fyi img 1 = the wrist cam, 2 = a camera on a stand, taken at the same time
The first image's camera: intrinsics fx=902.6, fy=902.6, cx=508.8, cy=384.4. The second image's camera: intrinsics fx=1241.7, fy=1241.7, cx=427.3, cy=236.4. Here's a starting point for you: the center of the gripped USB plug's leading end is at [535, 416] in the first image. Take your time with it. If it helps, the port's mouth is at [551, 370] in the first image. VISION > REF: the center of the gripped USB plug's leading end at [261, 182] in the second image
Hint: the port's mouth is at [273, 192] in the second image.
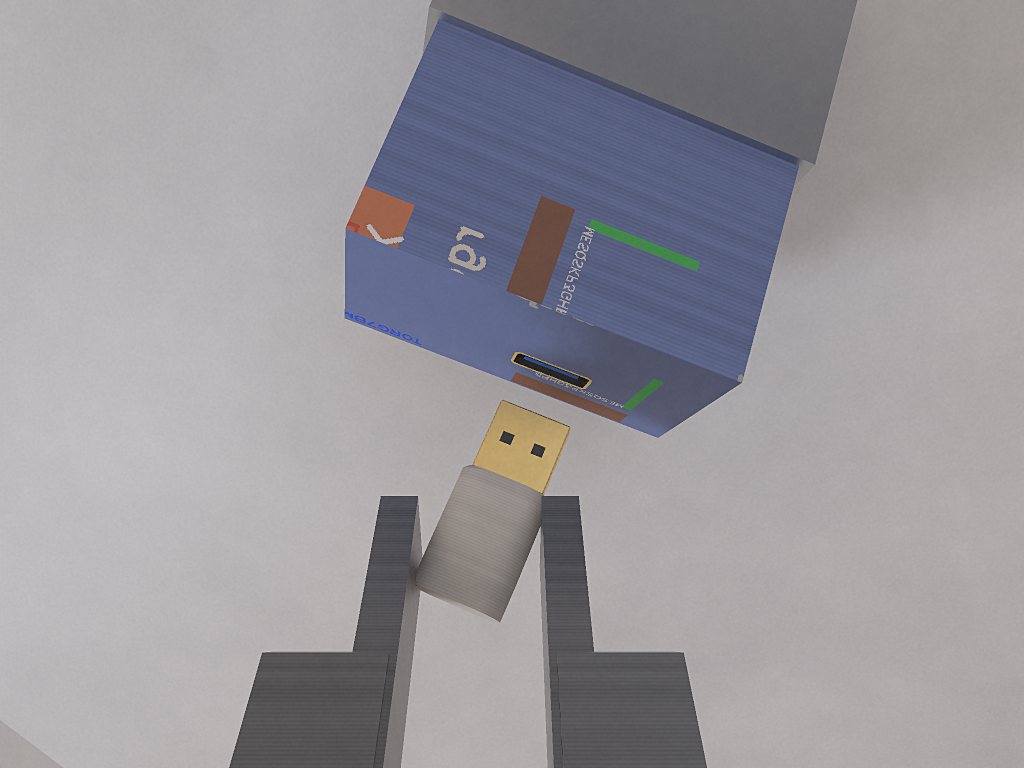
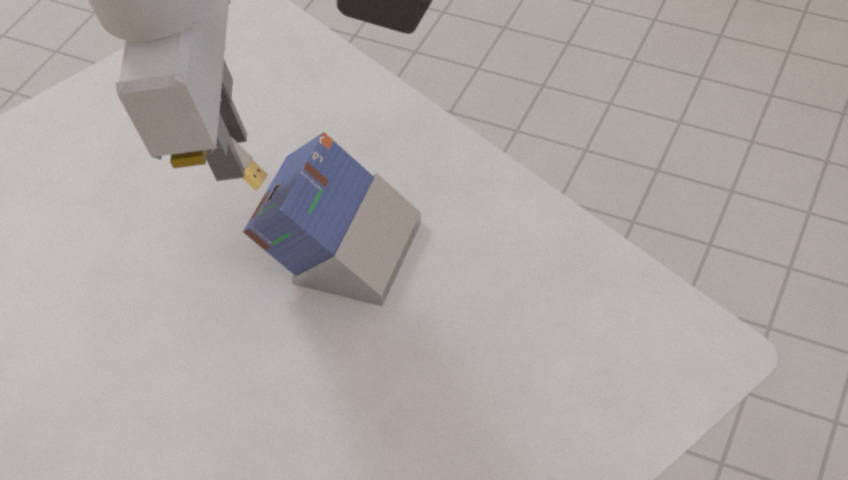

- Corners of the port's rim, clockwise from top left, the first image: [518, 352], [590, 379], [582, 388], [512, 361]
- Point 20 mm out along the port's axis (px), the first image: [512, 483]
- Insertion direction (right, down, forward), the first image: [0.32, -0.89, 0.32]
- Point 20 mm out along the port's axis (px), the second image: [245, 168]
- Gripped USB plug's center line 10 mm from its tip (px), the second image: [248, 169]
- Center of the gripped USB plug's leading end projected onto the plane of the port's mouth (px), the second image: [273, 192]
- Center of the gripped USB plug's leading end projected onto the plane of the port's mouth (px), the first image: [551, 370]

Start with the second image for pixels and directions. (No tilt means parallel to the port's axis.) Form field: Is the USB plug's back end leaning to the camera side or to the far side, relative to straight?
The back end leans 3° to the far side.

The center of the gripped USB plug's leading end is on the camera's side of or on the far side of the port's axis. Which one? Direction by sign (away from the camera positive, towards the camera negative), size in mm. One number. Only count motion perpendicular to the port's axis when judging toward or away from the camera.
0

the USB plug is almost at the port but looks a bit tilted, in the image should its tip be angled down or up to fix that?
its tip should be angled up.

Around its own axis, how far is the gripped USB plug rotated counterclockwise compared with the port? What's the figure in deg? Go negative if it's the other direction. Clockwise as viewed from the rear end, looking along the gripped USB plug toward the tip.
10

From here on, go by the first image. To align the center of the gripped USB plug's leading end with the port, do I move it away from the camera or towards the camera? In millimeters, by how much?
0 mm
